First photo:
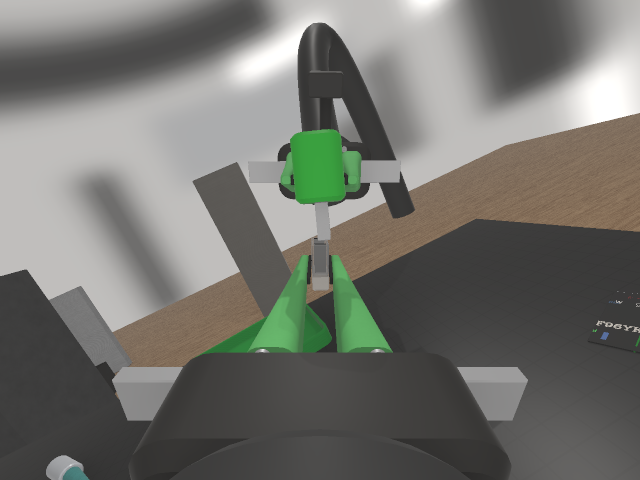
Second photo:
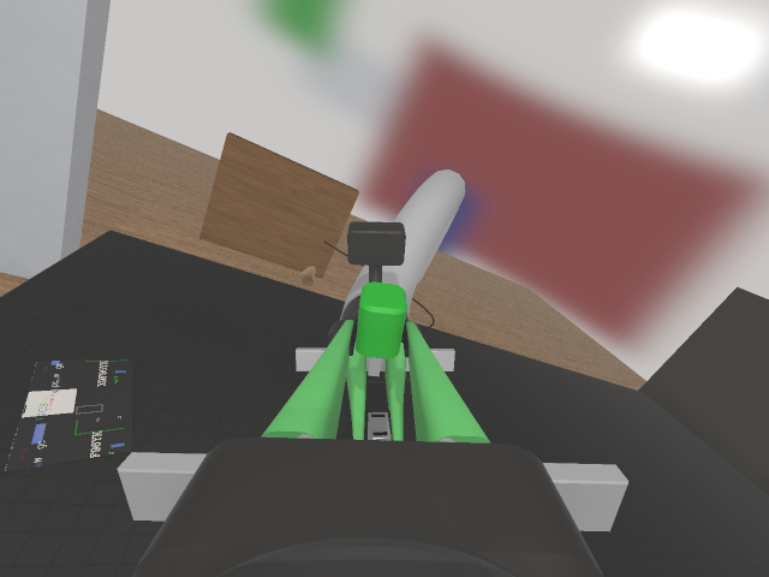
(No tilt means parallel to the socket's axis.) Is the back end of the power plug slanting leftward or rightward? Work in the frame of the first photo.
It slants leftward.

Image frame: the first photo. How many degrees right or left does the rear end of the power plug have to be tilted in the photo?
4.7° right.

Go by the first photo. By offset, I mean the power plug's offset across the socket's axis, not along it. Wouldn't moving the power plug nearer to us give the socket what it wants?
No

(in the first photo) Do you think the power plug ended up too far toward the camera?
Yes

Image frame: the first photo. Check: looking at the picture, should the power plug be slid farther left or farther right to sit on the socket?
Farther left

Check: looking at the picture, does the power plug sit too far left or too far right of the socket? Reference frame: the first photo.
Too far right

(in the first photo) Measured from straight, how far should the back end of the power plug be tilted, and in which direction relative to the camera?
9.7°, toward the camera
